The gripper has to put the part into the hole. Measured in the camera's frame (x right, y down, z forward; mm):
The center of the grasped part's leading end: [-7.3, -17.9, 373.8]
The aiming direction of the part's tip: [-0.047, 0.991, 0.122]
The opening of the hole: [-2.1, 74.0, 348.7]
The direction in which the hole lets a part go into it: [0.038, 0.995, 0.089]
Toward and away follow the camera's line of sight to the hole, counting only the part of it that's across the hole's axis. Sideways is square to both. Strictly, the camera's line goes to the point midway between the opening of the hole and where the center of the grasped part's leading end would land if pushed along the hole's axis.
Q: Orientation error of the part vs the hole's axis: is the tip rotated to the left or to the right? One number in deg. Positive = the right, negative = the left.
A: -5

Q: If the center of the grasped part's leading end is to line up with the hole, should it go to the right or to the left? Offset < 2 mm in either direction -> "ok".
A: ok

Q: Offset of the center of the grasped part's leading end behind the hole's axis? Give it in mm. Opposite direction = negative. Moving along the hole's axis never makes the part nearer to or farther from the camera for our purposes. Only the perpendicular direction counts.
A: 33.2
